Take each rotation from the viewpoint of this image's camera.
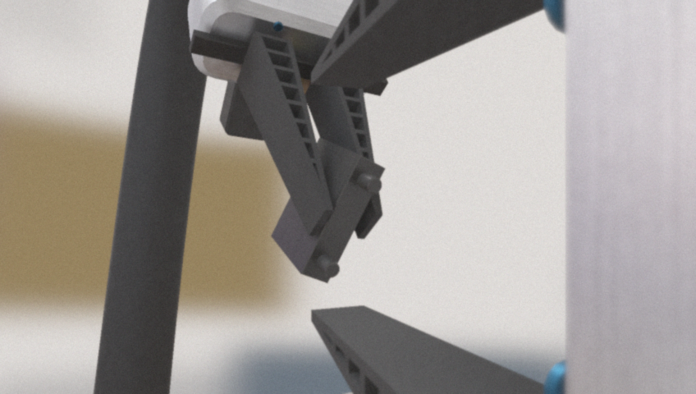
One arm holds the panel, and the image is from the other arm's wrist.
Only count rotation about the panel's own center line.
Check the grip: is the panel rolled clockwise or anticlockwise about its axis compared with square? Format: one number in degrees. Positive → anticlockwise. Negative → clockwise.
-16
